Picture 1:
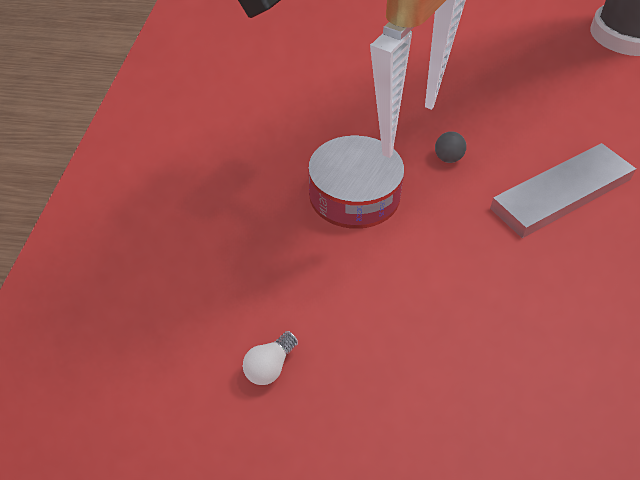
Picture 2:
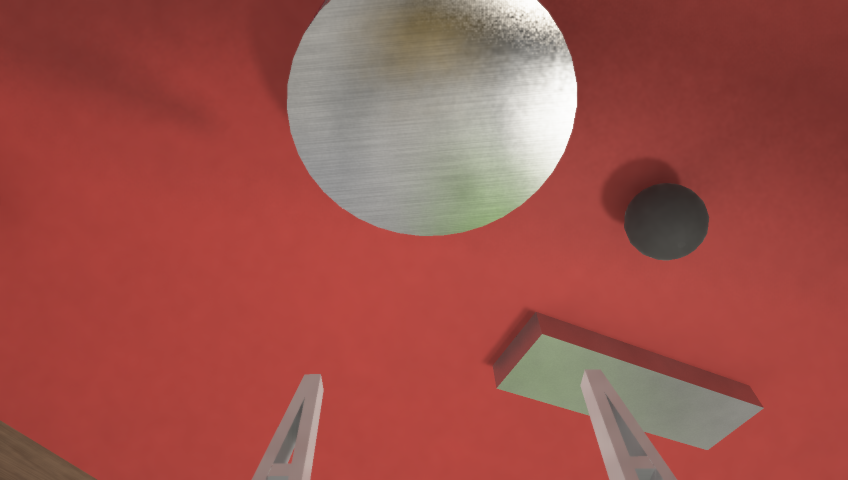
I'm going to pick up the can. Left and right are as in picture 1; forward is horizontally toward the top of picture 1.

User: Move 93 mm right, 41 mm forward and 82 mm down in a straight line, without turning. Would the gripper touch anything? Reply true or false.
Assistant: false
